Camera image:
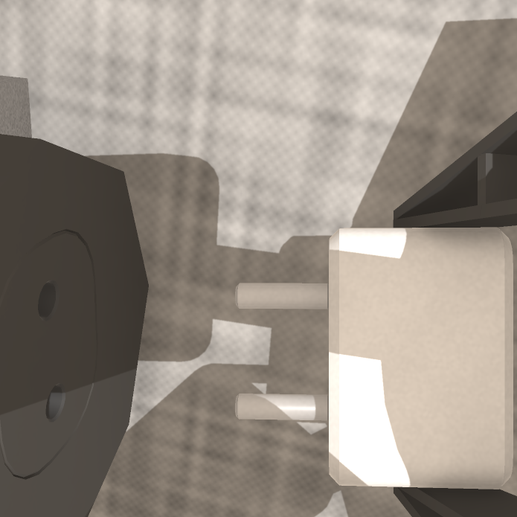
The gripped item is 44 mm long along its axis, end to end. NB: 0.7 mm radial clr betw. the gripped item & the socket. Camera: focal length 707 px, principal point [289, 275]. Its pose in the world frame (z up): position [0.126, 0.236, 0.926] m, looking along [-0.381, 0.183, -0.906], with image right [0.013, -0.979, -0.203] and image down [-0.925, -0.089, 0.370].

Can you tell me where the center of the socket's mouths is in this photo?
[52, 353]
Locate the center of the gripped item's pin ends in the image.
[236, 351]
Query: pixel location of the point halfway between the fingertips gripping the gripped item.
[419, 350]
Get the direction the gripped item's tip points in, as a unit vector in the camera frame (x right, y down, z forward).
[-1.00, 0.00, 0.08]
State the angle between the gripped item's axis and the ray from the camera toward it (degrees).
81 degrees
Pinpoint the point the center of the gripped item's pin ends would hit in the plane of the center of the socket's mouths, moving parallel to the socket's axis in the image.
[86, 325]
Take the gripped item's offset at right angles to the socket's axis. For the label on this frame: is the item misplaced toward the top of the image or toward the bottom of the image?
Top
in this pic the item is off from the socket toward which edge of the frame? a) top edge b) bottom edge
a
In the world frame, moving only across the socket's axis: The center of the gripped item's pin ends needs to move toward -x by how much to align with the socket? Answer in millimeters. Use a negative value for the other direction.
-0.8
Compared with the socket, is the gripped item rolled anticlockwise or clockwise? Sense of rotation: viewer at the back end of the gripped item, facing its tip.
Clockwise
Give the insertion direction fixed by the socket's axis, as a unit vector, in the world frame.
[0.06, 1.00, 0.00]
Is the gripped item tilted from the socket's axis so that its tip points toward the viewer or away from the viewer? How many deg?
Toward, 3 degrees
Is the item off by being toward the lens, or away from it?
Away from the lens, 10.6 mm.
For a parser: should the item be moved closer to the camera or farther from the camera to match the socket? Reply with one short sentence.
It should be moved closer to the camera.
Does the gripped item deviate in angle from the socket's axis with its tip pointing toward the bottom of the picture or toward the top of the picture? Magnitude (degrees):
Down, 9 degrees
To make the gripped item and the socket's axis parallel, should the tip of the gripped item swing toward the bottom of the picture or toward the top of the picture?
Up
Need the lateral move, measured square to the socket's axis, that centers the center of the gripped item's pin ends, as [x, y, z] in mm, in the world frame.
[0.8, 0.0, 11.9]
